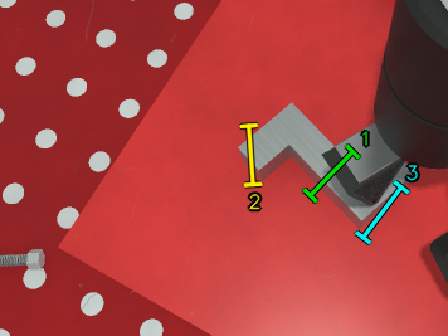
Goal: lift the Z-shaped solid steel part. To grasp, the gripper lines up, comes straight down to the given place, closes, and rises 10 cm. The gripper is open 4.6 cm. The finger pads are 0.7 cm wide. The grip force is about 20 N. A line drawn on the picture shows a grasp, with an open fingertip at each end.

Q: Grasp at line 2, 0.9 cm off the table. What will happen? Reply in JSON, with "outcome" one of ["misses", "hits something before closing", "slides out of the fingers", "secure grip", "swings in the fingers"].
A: {"outcome": "slides out of the fingers"}
